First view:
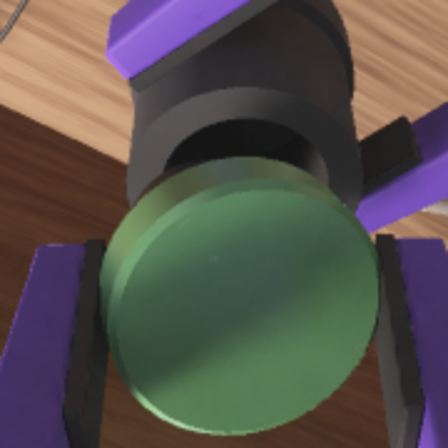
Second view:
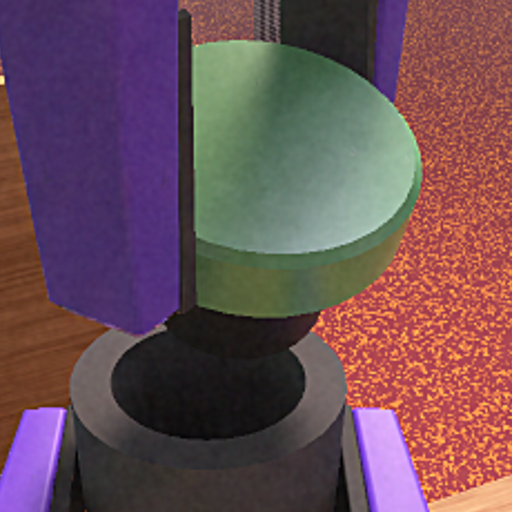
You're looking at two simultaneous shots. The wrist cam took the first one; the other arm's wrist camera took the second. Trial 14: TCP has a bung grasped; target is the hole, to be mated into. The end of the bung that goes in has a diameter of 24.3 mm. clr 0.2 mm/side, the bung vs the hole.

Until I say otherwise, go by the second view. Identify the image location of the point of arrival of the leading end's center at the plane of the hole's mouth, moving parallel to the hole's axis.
(235, 354)
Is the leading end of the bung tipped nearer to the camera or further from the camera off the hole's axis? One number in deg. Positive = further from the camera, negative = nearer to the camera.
22
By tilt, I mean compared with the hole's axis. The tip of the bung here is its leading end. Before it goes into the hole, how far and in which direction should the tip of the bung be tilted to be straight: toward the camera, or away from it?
22° toward the camera
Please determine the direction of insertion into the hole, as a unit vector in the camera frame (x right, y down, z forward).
[0.01, 0.78, 0.63]
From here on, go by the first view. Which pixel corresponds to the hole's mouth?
(245, 187)
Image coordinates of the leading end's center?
(202, 234)
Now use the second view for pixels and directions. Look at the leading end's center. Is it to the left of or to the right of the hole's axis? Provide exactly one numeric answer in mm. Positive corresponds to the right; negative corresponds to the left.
3.5
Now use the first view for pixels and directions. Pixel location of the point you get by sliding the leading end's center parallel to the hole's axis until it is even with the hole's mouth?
(203, 187)
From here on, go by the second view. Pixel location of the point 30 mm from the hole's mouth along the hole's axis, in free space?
(205, 154)
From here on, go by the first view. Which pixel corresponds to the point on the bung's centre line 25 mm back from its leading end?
(250, 315)
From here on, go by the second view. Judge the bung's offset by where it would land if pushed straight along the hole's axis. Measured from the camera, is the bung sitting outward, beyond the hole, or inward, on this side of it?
Outward
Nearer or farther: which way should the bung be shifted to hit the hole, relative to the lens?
Nearer
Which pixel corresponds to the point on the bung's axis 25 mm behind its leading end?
(262, 138)
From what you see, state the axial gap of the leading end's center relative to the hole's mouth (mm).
10.5 mm
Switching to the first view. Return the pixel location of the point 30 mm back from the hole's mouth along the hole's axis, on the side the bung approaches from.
(248, 336)
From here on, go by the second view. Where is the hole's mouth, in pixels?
(208, 377)
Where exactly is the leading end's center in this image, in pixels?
(236, 285)
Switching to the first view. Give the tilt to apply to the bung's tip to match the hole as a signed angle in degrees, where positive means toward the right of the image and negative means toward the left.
+14°
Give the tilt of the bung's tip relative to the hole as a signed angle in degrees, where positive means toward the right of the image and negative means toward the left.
-14°
